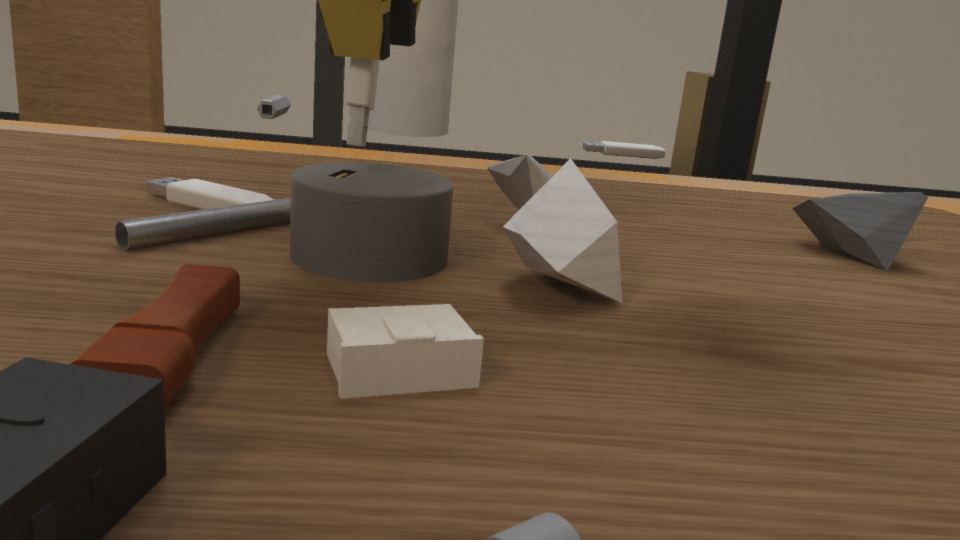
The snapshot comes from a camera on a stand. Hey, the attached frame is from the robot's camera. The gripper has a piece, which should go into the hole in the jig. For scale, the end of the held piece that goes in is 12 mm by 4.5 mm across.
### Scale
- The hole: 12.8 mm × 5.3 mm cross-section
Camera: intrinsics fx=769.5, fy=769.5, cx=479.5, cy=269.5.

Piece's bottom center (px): (356, 146)
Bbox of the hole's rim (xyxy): [327, 169, 358, 178]
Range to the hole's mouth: 24.5 cm
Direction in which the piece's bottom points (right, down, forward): [-0.13, 0.98, 0.14]
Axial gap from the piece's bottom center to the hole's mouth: 8 mm
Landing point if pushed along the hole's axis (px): (355, 172)
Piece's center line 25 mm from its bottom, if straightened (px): (359, 63)
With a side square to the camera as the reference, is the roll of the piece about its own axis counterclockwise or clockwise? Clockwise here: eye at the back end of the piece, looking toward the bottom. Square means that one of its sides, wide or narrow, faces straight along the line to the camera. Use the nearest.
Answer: Clockwise
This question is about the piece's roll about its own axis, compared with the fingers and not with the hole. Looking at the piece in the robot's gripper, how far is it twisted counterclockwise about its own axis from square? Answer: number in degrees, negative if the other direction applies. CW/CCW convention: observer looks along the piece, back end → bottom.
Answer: 13
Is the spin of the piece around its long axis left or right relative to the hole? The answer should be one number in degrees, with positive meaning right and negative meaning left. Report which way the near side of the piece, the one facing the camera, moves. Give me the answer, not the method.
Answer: 13
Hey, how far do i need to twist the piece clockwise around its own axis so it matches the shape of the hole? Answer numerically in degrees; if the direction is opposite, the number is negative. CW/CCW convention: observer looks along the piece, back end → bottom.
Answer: 13
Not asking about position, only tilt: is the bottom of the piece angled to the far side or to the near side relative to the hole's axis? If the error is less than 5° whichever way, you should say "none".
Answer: Near side
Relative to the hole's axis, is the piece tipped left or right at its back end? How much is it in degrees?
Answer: Right, 4°
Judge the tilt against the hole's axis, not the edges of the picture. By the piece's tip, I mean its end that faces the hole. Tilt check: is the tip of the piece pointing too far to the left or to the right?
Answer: left
